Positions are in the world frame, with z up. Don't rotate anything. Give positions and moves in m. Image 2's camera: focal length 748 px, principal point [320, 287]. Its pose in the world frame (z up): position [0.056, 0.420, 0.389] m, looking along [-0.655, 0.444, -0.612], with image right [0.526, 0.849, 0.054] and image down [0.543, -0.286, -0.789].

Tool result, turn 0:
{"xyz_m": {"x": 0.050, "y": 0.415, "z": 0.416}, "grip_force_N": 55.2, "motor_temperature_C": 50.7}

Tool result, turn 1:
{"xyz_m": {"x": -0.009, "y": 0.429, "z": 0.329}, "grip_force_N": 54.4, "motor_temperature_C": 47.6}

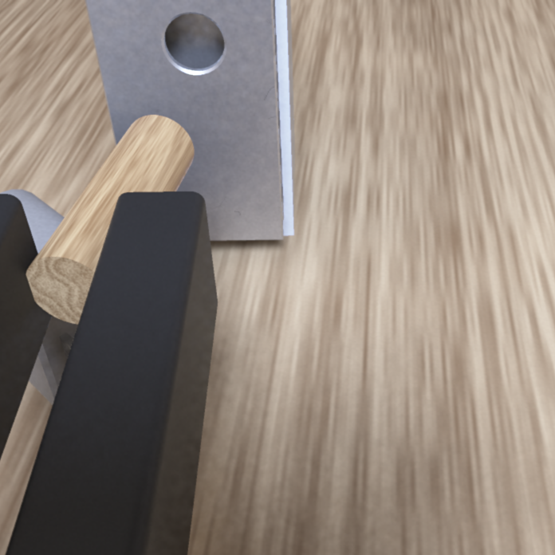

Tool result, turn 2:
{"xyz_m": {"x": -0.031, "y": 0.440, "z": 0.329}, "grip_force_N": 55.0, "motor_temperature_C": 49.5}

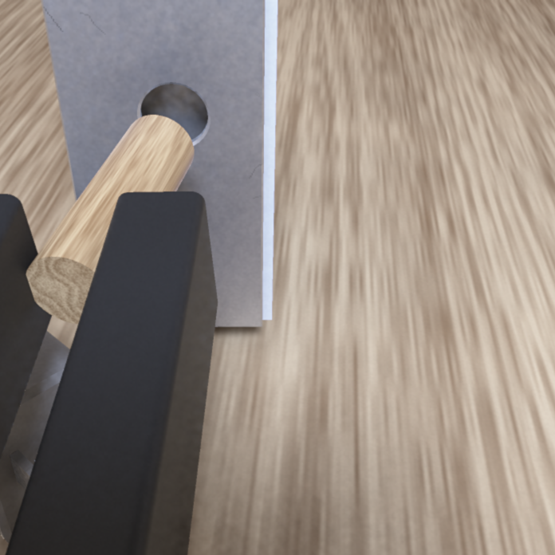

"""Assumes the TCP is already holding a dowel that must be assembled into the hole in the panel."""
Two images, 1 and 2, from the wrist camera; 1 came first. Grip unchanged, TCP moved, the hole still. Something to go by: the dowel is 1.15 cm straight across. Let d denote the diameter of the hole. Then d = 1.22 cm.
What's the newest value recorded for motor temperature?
49.5 C
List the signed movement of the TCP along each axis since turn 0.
{"x": -0.081, "y": 0.025, "z": -0.087}
